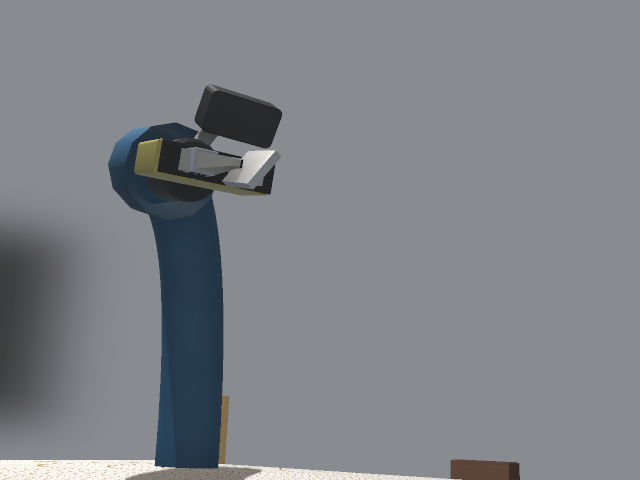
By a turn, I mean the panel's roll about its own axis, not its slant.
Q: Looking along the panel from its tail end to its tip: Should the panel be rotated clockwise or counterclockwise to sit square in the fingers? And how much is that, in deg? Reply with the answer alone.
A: clockwise, 31 degrees
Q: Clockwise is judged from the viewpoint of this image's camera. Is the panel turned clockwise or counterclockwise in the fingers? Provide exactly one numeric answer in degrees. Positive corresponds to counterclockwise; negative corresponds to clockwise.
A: -31
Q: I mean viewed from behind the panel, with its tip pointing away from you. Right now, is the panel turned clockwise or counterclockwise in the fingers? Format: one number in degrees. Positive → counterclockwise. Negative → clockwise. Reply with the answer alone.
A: 31
